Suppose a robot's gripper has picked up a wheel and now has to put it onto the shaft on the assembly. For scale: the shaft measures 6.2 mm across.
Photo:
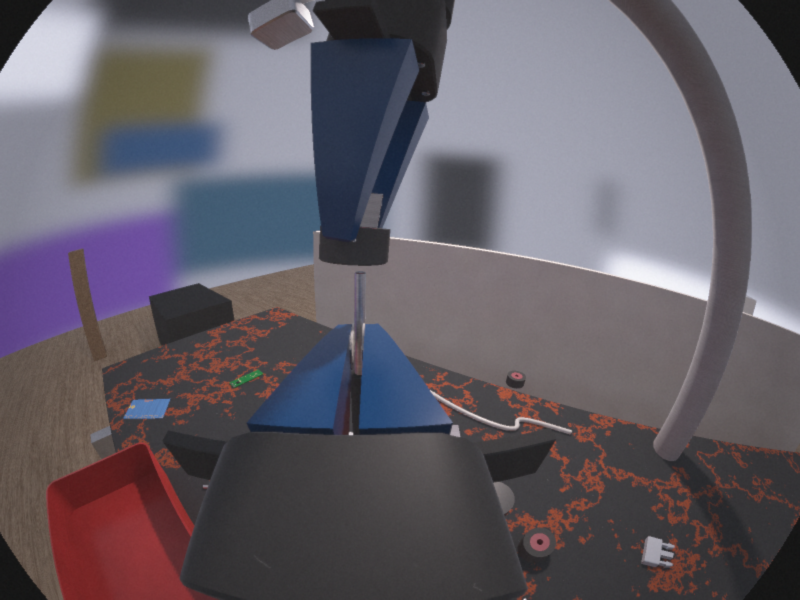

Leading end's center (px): (353, 260)
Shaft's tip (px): (360, 271)
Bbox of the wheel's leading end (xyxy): [318, 256, 387, 266]
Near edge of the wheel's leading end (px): (352, 265)
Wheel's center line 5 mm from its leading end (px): (353, 251)
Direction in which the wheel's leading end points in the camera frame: [-0.08, 0.96, 0.27]
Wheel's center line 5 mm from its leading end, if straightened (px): (353, 251)
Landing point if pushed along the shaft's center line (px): (353, 271)
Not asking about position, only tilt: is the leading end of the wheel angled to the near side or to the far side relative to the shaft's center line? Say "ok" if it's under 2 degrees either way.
ok
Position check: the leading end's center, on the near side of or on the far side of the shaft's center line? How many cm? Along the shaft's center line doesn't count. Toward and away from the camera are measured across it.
Hard to tell from this view: probably between 0.60 cm to the near side and 0.60 cm to the far side. A closer look or another angle would help.
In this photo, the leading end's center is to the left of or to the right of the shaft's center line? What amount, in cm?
Left, 0.39 cm
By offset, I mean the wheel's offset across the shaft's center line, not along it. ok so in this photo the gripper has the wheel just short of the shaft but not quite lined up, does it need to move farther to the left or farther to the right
farther to the right
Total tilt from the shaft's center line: 2.3 degrees
